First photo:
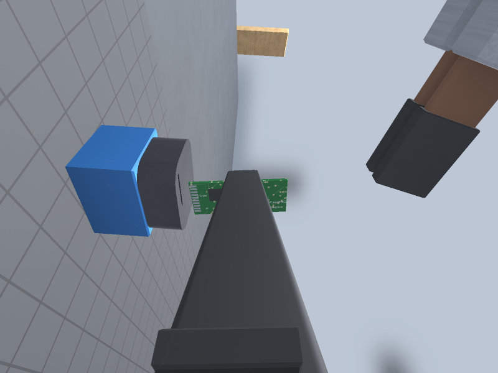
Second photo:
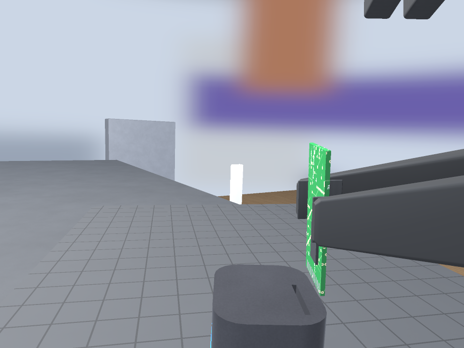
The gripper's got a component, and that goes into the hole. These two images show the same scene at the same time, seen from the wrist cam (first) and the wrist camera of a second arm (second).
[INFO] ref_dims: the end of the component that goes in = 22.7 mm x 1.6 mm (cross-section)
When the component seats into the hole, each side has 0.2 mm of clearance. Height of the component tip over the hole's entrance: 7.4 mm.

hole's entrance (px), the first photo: (180, 190)
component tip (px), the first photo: (191, 198)
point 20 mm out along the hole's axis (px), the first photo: (215, 192)
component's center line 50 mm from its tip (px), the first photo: (283, 195)
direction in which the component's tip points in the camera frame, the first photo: [-1.00, 0.03, 0.03]
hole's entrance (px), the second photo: (300, 298)
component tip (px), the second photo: (314, 279)
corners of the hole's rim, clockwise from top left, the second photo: (291, 284), (296, 284), (310, 315), (305, 314)
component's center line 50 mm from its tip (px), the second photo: (319, 151)
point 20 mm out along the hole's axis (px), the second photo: (303, 248)
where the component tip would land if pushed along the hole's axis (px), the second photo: (313, 297)
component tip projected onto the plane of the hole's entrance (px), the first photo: (178, 197)

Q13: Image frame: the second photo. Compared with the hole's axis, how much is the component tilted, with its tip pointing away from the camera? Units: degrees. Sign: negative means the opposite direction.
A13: +5.5

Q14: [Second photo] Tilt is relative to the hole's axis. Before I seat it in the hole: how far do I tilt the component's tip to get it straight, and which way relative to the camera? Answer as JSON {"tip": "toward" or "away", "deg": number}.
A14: {"tip": "toward", "deg": 5.5}

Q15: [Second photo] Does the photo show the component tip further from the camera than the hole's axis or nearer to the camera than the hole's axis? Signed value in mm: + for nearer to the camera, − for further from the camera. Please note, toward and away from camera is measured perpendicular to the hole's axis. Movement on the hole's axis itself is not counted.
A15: -2.2

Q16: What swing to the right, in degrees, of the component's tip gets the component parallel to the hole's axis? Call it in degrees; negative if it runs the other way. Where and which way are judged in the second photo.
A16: -1.9

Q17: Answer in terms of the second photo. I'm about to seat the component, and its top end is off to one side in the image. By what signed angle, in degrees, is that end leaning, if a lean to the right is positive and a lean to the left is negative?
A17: -1.9°
